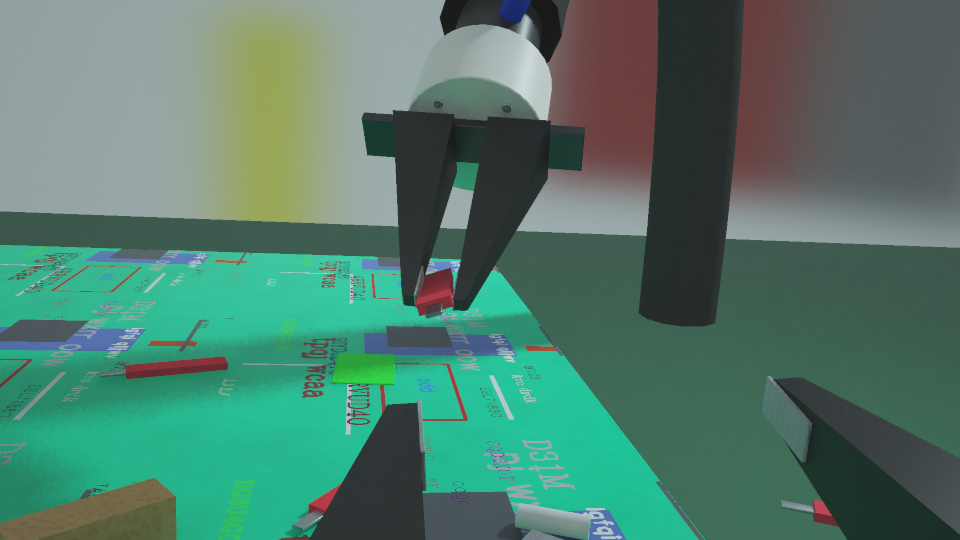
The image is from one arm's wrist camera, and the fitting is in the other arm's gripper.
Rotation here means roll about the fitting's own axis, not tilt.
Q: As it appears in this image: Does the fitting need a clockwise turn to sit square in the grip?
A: yes
